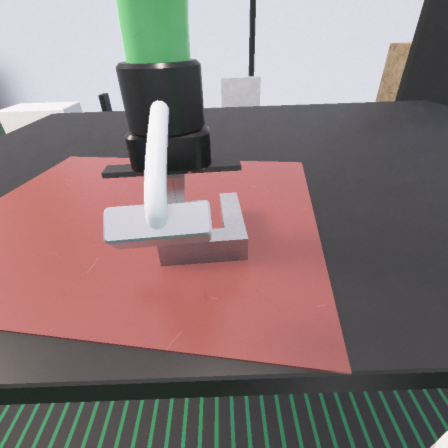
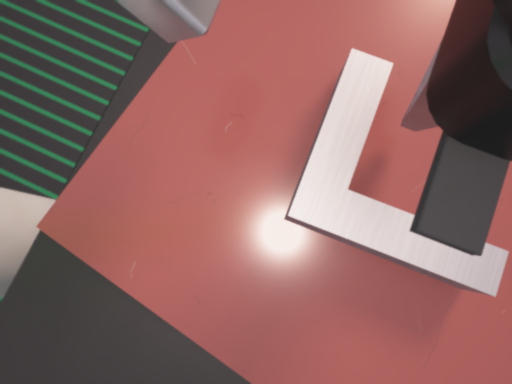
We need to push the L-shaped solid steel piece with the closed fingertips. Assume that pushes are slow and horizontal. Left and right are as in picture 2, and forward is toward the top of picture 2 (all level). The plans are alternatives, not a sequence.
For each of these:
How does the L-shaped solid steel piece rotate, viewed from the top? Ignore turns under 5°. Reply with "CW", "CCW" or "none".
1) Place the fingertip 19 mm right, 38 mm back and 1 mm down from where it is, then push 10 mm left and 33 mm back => CW
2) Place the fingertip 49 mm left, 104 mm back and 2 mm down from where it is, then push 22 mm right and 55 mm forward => none
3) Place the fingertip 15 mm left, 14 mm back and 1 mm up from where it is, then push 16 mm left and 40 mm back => none
